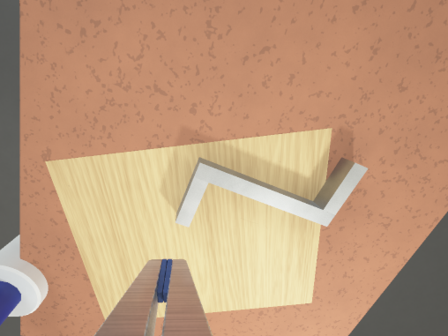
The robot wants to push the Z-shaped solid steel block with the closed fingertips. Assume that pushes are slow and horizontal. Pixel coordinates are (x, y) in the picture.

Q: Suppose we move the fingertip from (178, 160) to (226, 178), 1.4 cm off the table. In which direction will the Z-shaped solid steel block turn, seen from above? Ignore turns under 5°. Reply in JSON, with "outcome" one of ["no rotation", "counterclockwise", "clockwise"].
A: {"outcome": "no rotation"}
